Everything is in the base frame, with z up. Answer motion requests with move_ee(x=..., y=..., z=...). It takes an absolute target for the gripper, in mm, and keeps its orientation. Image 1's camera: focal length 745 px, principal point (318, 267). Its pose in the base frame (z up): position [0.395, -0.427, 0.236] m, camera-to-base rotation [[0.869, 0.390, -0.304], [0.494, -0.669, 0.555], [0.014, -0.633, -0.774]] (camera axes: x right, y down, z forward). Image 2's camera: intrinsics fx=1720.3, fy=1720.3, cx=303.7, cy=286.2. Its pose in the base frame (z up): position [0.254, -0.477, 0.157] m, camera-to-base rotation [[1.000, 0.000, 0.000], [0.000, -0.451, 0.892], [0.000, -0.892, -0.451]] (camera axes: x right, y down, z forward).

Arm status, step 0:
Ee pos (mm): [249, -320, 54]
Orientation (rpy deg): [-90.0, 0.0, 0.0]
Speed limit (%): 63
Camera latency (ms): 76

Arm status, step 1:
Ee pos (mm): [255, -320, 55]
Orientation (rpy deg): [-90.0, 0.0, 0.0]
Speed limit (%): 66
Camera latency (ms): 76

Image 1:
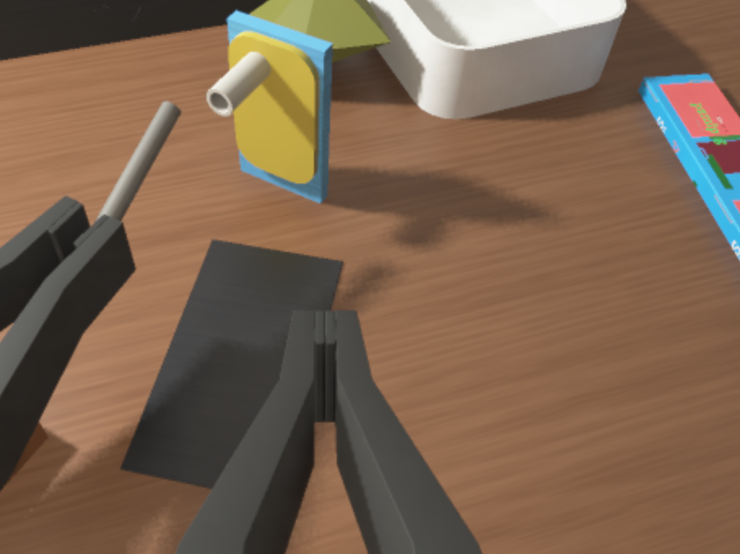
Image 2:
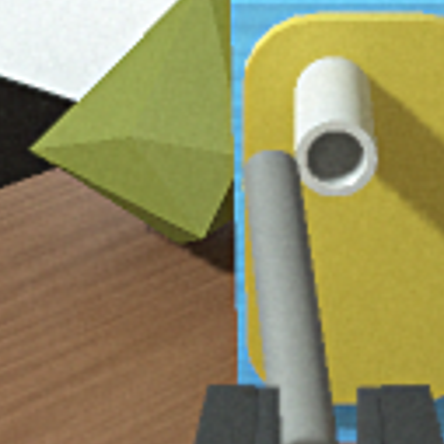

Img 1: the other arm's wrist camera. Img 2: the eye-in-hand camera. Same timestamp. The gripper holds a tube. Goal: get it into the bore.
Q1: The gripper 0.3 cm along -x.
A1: move_ee(x=252, y=-320, z=55)
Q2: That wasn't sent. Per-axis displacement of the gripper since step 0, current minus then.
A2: [6, 0, 1]
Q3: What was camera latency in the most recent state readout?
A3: 76 ms
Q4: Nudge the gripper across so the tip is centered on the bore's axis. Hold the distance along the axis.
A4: move_ee(x=264, y=-320, z=50)
